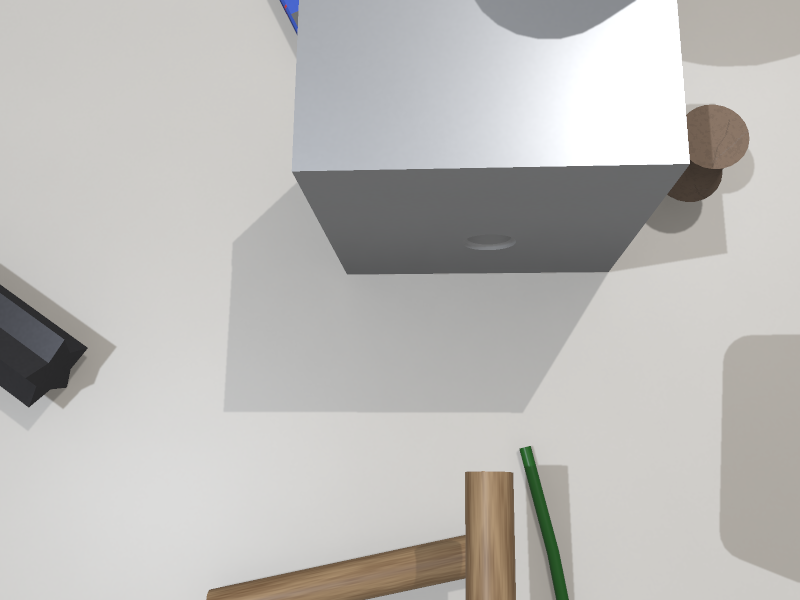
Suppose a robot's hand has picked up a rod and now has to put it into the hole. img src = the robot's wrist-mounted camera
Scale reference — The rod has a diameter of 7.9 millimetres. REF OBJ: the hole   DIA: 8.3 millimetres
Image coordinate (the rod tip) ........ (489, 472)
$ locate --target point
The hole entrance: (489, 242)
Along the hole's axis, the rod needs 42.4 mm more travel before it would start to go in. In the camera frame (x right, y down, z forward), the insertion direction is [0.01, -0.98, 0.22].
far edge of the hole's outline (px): (489, 248)
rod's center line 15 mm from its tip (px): (490, 568)
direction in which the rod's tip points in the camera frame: [0.02, -0.97, 0.26]
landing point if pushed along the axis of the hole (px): (485, 227)

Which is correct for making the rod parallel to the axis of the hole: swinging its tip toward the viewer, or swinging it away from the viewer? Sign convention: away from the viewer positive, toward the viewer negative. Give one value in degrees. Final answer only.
-2

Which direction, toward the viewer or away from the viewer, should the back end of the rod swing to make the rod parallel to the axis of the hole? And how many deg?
away, 2 degrees

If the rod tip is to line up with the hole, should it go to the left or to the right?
right

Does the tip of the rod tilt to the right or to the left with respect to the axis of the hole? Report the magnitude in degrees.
0 degrees

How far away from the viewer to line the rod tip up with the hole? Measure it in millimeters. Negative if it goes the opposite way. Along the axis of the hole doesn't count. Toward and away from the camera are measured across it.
9
